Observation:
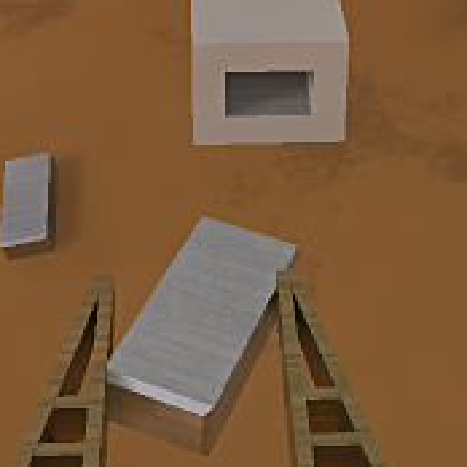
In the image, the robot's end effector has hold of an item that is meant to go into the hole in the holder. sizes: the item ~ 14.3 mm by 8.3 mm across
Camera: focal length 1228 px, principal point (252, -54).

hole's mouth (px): (269, 93)
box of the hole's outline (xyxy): [226, 70, 313, 116]
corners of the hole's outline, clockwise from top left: (226, 72), (313, 70), (312, 114), (226, 116)
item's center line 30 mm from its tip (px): (163, 401)
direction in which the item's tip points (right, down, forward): [0.35, -0.41, 0.84]
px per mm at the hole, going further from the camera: 4.9
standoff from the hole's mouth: 40 mm
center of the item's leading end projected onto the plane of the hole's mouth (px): (237, 94)
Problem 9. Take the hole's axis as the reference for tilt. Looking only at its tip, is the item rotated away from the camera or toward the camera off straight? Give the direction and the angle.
Away from the camera, 3°
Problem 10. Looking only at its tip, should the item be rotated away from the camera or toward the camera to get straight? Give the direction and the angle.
Toward the camera, 3°
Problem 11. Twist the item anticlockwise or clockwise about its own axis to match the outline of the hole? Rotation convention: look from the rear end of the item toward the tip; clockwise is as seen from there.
anticlockwise
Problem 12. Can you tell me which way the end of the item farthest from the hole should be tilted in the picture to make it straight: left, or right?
Right
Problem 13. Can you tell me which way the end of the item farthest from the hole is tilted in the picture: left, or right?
Left
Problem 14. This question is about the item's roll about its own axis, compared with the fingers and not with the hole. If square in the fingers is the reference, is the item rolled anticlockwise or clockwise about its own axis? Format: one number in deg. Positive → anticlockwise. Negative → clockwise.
-4
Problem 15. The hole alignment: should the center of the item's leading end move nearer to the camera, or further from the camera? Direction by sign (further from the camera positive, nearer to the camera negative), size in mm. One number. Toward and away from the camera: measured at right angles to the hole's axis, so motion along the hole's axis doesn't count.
+1
